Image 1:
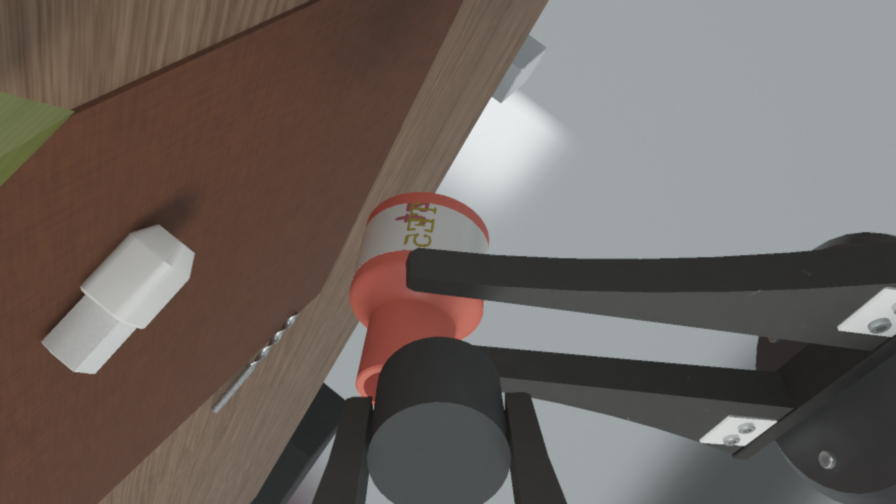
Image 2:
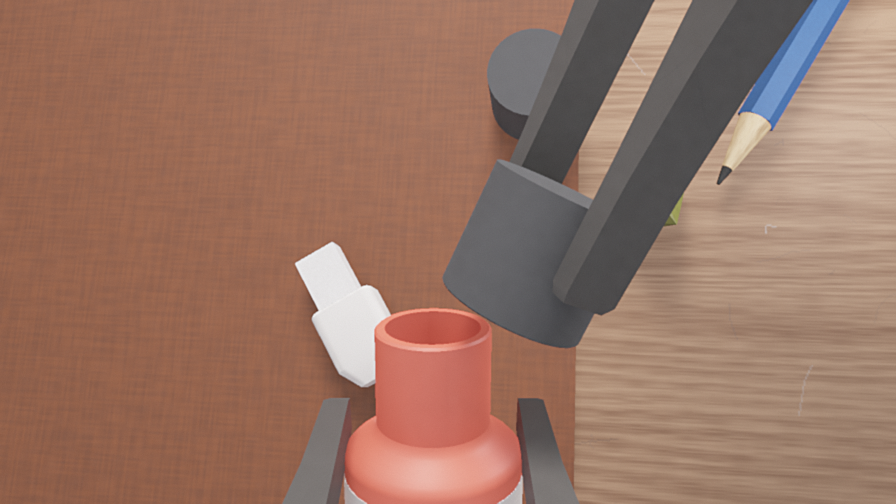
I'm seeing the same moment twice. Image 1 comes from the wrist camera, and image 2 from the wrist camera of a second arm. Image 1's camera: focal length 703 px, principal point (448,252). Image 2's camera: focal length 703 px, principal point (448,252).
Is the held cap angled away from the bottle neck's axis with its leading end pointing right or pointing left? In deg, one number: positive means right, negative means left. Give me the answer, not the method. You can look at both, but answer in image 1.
-3.6

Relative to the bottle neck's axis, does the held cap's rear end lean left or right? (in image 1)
right

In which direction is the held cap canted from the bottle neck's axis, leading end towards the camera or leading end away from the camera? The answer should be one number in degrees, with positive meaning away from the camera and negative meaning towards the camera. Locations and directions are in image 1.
24.1

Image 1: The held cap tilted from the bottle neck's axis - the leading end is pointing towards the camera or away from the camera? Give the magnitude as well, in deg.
away, 24.1°

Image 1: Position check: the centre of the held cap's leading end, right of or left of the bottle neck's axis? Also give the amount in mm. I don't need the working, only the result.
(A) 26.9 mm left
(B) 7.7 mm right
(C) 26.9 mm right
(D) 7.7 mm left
B

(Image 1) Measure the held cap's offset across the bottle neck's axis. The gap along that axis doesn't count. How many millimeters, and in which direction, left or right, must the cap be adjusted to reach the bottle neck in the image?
7.7 mm, left

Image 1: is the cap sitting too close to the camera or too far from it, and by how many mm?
too close to the camera, 11.9 mm

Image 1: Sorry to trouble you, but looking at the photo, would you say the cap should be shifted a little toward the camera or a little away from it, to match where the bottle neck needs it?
away
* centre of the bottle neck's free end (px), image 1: (401,391)
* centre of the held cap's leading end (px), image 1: (438,389)
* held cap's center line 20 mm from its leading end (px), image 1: (439,455)
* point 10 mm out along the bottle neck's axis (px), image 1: (394,432)
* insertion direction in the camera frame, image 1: [0.10, -0.73, 0.67]
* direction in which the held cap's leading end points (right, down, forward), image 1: [-0.01, -0.41, 0.91]
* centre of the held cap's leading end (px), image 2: (510,309)
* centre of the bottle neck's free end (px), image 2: (432,326)
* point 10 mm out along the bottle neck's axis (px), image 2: (432,272)
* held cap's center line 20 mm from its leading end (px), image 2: (563,201)
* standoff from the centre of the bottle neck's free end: 5.2 mm
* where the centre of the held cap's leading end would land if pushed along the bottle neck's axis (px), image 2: (509,338)
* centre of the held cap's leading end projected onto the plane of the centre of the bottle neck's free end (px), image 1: (441,367)

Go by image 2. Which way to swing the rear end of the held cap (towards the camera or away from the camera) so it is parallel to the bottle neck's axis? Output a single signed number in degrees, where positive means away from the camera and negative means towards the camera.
-1.4

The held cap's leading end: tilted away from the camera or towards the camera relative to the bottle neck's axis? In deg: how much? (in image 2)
towards, 1.4°
